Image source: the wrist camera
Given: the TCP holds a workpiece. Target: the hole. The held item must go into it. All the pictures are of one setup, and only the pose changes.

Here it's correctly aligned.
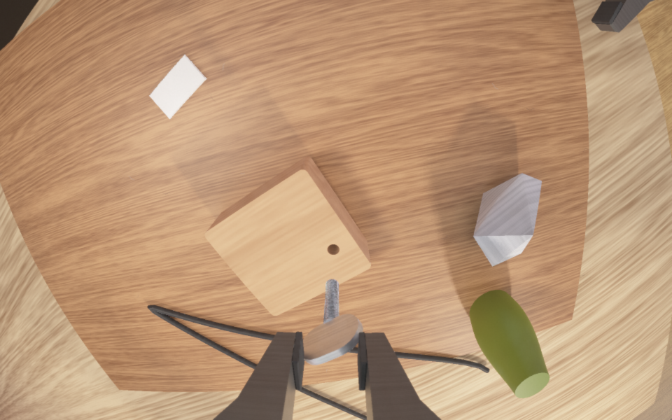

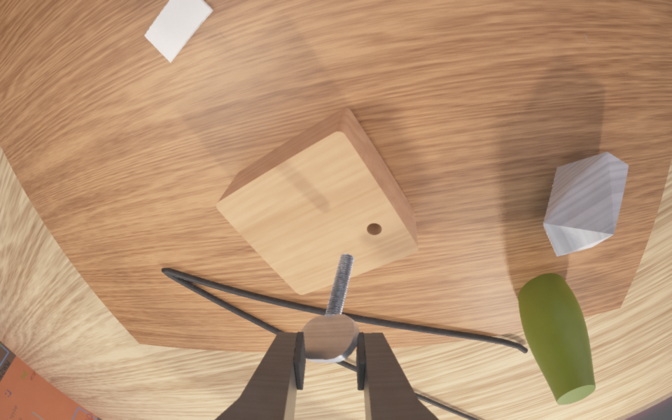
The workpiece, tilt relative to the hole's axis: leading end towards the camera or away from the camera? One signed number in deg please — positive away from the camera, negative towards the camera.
-14
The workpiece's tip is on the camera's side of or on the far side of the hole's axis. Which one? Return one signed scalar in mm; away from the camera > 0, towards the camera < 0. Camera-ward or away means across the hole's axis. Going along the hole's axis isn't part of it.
6

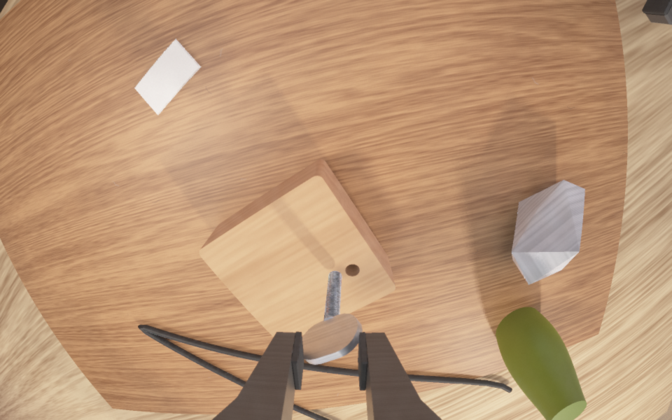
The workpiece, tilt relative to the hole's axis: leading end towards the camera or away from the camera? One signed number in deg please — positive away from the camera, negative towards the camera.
-7
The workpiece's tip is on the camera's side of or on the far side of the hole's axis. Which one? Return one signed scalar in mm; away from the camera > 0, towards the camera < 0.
0

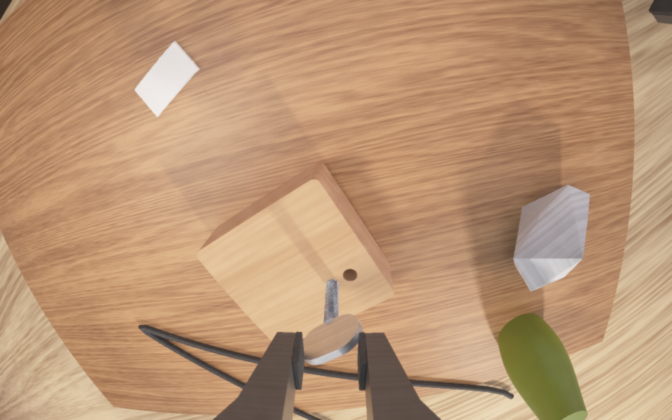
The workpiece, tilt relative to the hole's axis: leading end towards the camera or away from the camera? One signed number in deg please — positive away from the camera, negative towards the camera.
0
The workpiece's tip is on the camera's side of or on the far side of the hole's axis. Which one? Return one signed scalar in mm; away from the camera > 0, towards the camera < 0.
5

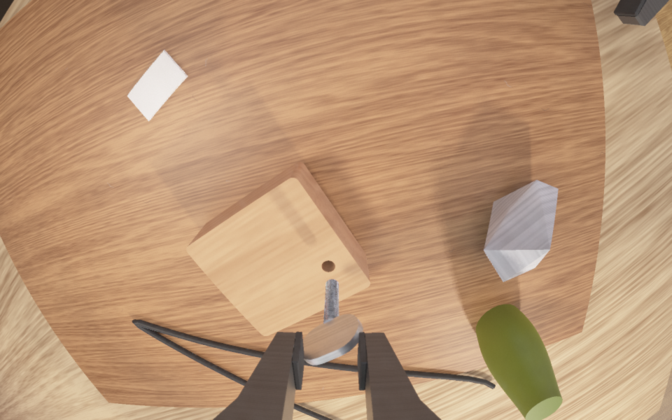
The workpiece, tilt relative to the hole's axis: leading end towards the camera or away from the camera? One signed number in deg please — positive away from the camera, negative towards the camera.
0
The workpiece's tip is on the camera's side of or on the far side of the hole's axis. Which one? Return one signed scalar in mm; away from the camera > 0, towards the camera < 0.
2

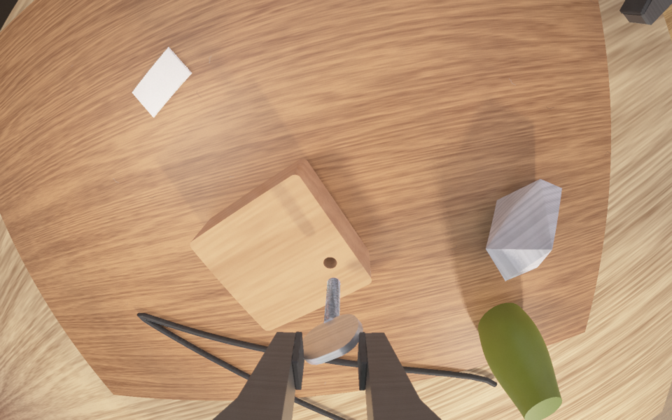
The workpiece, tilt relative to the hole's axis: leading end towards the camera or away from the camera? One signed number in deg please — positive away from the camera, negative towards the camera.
0
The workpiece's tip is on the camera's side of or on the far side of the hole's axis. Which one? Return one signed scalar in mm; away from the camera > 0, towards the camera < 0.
2

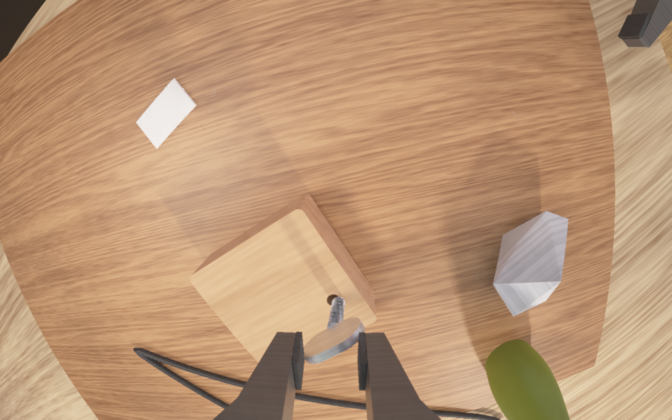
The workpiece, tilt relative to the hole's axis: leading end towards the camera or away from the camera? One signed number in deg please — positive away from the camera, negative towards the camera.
8
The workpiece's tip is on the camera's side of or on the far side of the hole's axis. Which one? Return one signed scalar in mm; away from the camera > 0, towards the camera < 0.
0

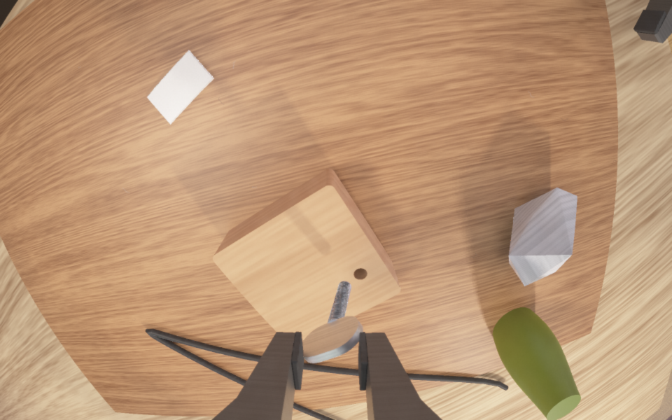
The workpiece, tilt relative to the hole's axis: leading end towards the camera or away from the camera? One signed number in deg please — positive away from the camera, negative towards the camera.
2
